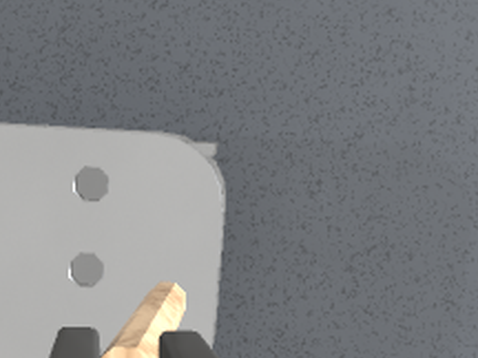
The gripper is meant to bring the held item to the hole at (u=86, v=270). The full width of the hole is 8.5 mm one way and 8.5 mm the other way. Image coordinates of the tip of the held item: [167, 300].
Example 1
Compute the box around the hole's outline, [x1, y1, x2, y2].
[70, 253, 102, 286]
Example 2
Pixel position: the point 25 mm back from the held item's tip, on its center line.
[155, 320]
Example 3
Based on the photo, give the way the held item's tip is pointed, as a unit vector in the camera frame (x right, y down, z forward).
[0.18, -0.14, 0.97]
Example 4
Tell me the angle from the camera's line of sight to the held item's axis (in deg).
10°
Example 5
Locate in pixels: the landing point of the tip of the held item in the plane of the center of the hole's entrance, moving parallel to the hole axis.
[179, 273]
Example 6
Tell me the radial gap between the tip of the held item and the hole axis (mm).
24.2 mm
